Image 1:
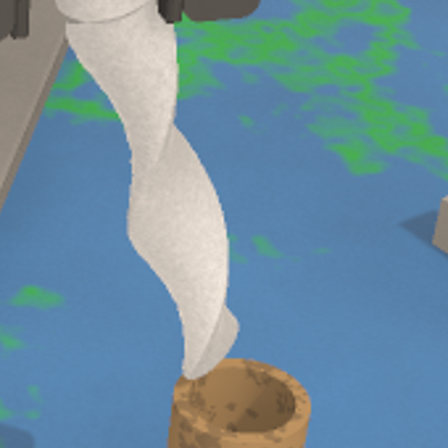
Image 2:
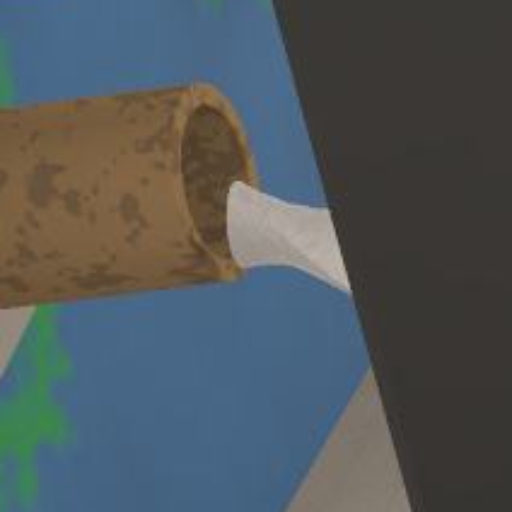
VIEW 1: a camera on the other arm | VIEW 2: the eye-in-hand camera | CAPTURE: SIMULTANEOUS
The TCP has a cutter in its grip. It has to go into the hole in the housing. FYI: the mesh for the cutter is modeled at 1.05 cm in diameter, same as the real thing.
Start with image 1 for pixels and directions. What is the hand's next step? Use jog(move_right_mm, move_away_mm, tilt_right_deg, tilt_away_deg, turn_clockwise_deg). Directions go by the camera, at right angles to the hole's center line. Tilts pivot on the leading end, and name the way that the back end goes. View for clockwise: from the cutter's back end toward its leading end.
jog(4.4, -4.4, 17, 11, 0)
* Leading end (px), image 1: (210, 347)
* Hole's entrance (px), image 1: (242, 399)
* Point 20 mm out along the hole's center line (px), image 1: (263, 253)
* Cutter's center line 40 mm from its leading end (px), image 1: (131, 70)
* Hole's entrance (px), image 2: (217, 182)
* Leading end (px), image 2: (240, 225)
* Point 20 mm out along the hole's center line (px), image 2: (462, 151)
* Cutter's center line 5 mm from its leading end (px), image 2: (305, 237)
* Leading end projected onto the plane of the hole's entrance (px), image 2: (196, 230)
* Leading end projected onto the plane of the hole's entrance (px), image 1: (207, 371)
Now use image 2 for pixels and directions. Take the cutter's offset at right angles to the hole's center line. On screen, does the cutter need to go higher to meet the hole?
Yes
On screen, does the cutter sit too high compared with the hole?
No
